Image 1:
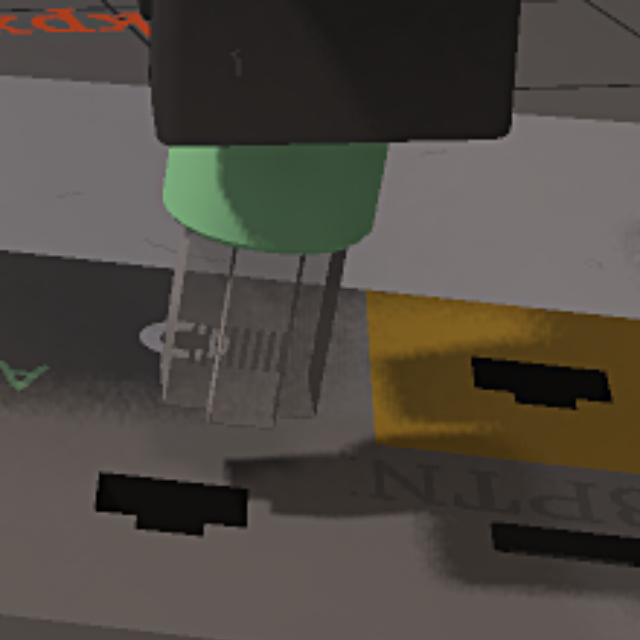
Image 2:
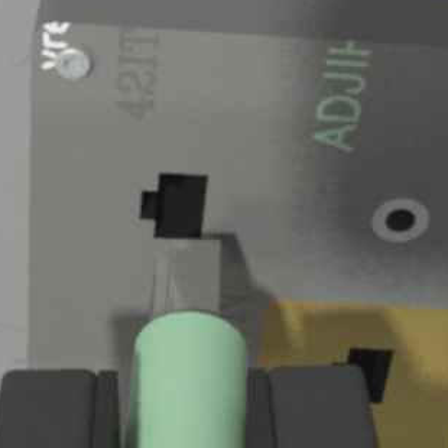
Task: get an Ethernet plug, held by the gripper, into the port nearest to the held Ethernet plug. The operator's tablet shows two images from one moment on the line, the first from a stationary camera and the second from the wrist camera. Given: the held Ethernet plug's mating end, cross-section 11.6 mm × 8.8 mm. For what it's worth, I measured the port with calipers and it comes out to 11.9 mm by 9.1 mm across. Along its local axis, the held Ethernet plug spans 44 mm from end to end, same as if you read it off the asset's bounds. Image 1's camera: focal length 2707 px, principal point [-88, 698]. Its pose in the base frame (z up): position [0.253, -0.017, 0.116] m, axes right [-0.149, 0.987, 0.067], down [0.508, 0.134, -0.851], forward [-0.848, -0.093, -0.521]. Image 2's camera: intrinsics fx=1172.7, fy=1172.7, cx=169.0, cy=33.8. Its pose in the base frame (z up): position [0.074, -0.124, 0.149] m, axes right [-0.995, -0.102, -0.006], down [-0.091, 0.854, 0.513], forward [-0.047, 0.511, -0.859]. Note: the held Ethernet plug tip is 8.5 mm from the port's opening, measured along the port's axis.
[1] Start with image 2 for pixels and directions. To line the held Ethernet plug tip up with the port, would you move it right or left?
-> left

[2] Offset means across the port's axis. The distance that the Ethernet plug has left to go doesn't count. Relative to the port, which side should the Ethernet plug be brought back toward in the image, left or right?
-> Left

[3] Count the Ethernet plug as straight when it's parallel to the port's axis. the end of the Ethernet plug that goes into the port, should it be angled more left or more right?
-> left

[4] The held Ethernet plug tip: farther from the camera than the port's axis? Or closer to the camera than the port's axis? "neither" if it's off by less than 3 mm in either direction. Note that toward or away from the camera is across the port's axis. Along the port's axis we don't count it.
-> farther

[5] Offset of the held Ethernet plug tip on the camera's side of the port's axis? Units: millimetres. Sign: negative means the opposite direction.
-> -4

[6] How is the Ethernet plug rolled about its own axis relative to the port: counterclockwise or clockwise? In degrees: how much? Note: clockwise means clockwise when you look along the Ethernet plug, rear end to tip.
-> 5 deg counterclockwise

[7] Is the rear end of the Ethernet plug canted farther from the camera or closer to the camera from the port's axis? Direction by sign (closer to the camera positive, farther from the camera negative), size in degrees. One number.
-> -1
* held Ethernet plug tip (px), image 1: [236, 394]
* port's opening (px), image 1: [172, 499]
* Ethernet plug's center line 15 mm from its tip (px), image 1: [266, 215]
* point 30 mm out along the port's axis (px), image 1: [220, 131]
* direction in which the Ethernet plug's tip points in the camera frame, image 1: [-0.08, 0.82, 0.56]
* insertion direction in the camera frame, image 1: [-0.07, 0.85, 0.52]
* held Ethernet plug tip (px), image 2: [195, 270]
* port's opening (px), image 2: [180, 207]
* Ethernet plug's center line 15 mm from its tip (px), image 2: [191, 354]
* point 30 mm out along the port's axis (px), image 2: [180, 368]
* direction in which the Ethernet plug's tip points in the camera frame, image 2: [0.06, -0.53, 0.85]
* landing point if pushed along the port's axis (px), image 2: [195, 229]
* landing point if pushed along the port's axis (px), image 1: [222, 491]
